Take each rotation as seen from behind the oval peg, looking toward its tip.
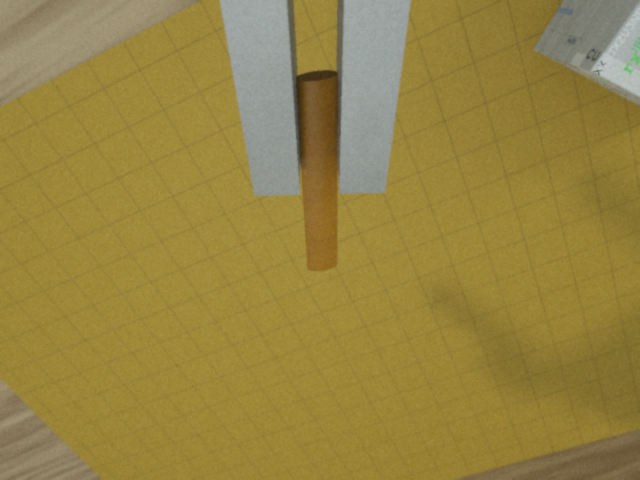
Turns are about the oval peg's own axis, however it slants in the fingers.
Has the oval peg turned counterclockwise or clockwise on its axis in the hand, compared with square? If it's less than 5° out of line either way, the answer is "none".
Counterclockwise
